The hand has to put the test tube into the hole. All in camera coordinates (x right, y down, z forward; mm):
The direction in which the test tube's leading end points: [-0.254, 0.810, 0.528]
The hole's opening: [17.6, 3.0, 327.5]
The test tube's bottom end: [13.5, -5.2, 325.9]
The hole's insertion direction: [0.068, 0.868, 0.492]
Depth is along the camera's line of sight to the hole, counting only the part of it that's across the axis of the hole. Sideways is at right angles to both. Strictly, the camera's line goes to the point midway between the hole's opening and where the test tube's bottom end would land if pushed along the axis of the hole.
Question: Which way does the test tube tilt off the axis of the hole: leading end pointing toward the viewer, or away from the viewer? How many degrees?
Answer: Away, 3°
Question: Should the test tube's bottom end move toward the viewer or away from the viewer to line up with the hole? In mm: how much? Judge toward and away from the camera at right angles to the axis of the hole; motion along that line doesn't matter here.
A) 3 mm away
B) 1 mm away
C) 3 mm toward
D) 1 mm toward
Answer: C
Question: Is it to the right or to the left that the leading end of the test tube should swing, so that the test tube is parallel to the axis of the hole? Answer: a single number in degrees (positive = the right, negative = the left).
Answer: +19
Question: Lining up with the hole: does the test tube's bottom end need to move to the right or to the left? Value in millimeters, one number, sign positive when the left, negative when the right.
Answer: -4
